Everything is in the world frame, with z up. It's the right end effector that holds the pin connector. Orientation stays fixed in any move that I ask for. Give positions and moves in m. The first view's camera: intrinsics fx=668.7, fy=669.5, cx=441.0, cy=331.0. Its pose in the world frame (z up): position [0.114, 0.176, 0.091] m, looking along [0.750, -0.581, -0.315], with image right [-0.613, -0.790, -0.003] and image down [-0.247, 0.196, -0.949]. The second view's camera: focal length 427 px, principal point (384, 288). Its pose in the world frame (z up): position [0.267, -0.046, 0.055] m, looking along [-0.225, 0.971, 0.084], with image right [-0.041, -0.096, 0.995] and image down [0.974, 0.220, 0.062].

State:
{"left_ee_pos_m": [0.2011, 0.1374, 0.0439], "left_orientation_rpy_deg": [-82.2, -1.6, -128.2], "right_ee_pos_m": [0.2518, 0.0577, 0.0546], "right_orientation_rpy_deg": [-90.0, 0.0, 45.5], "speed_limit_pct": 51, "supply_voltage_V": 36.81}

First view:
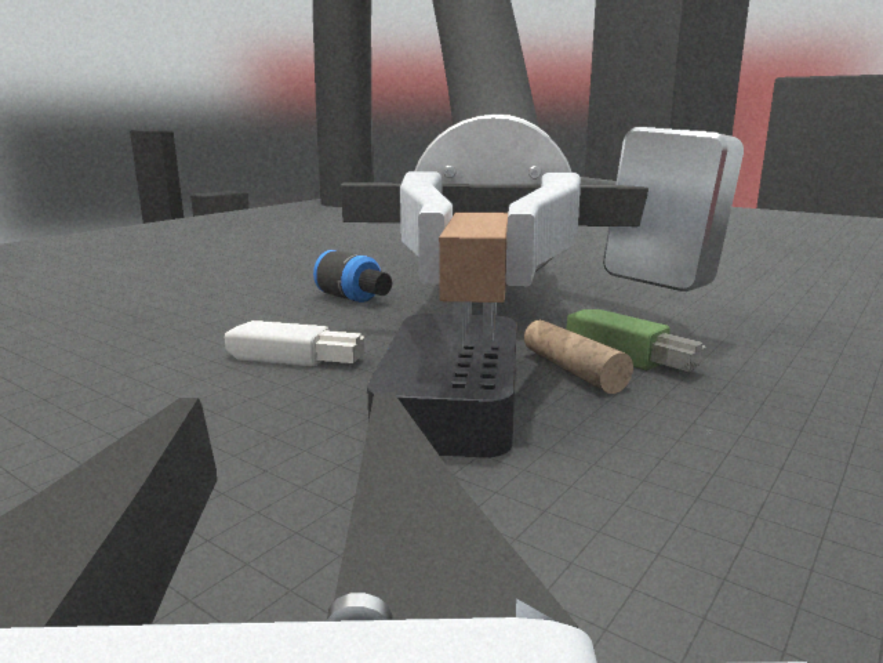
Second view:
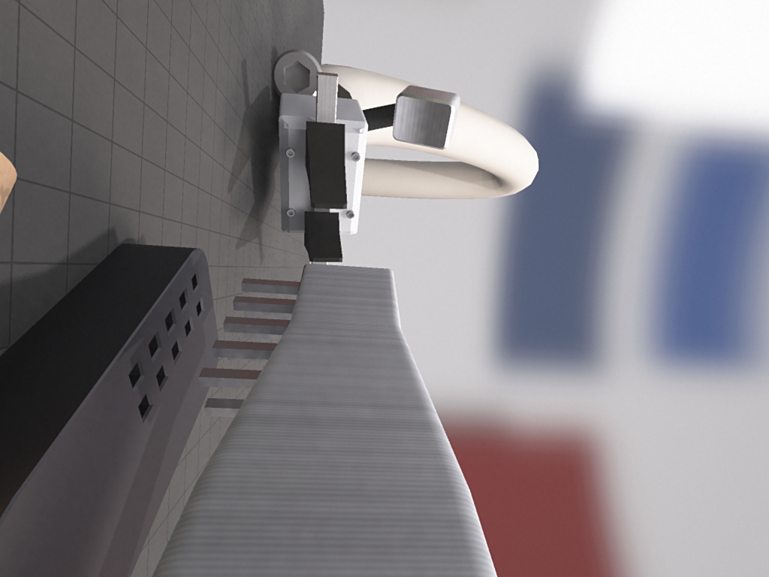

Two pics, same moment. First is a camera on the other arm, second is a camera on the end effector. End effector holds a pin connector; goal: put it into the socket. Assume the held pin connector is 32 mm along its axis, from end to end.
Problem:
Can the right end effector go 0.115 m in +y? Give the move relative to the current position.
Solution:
[0.0000, 0.1150, 0.0000]
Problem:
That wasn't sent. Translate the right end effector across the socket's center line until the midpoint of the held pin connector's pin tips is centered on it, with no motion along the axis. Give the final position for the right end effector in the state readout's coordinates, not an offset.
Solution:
[0.2520, 0.0574, 0.0546]
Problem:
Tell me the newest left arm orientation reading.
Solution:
[-82.2, -1.6, -128.2]
